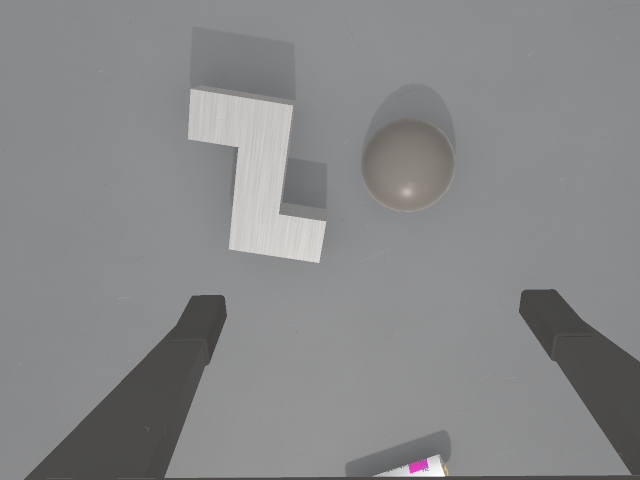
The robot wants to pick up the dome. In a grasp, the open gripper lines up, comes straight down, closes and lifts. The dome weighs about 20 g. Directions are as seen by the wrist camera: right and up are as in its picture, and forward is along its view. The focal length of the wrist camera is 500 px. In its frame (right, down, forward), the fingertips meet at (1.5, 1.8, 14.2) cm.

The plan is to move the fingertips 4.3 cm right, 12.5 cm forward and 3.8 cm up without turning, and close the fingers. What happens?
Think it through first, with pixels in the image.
Open fingertips: (349, 204) and (506, 201)
Their height above the table: 1.2 cm
Way in: clear.
The fingers overlap it by 0.8 cm from their tips.
They only catch its edge, so the first finger pushes it aside.
Answer: A finger catches its edge, and pushes it aside.

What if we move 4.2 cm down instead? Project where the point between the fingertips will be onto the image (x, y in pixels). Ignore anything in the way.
(371, 451)

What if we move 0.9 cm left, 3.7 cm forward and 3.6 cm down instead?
(335, 392)

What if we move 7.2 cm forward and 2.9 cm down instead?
(354, 351)

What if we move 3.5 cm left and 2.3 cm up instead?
(247, 222)

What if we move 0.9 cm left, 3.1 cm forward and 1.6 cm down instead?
(335, 337)

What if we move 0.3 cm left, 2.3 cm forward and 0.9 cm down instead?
(354, 321)

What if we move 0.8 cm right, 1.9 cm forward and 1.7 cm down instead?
(390, 348)

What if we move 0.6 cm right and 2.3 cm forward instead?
(381, 294)
